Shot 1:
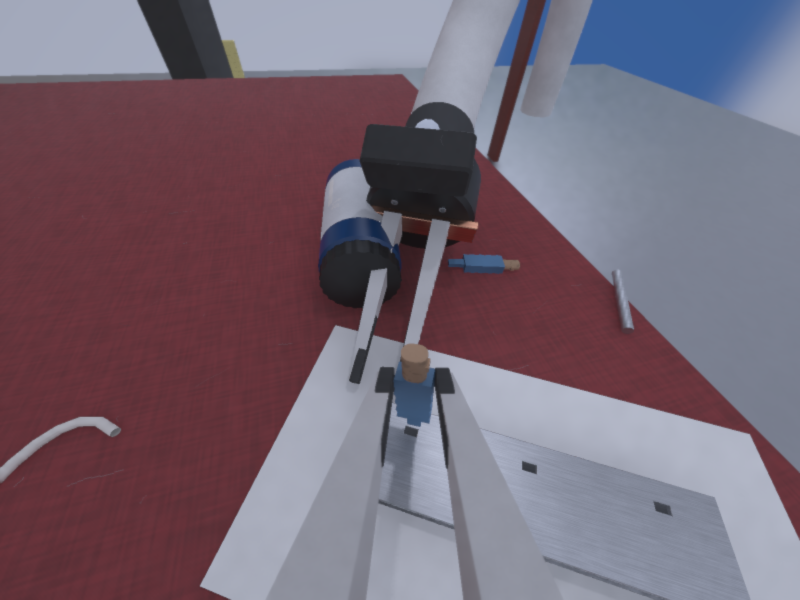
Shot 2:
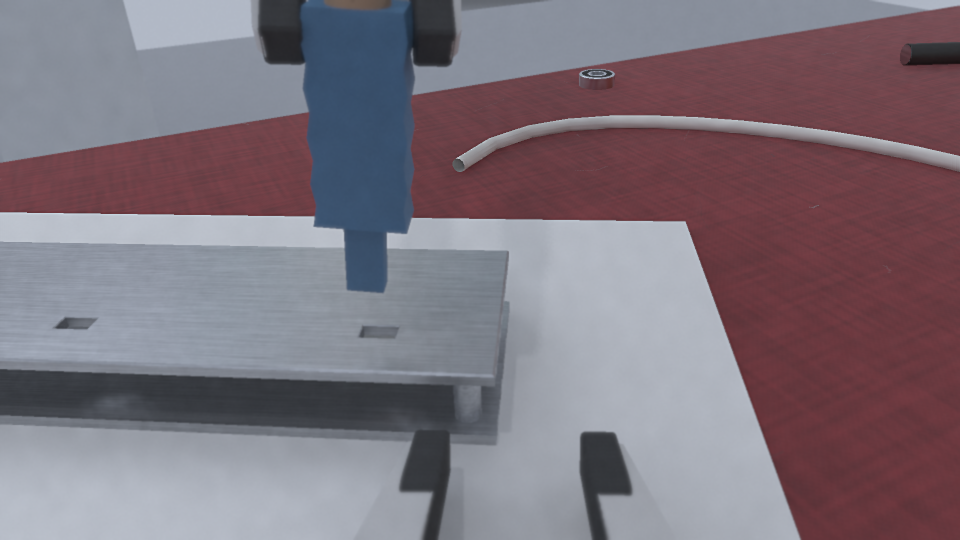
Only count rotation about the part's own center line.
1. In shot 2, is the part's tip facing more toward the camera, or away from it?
Away
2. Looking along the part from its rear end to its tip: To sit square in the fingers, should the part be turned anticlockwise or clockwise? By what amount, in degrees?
Anticlockwise, 12°
